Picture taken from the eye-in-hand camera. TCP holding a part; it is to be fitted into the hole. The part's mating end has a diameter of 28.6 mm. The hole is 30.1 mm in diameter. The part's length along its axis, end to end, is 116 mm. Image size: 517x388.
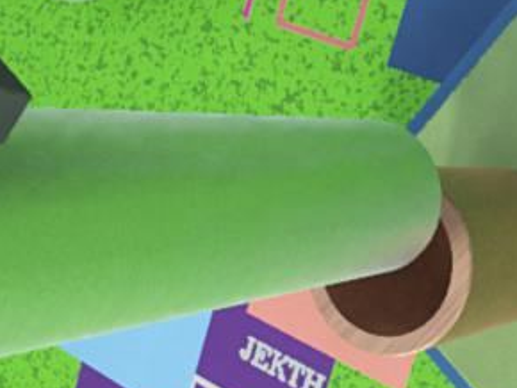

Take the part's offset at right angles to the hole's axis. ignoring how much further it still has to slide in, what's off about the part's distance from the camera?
it's too close

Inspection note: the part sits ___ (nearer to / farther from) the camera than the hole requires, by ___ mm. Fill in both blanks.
Nearer to, 4.1 mm

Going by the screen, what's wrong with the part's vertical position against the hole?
It's high

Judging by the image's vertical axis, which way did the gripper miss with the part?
Up

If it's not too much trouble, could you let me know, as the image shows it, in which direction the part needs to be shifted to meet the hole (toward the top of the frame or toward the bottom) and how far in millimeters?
Toward the bottom of the frame, 12.5 mm

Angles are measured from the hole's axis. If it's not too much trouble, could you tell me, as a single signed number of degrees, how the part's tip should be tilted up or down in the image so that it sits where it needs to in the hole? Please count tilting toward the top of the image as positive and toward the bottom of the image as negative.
-2.0°

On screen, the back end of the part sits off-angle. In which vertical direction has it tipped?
Down
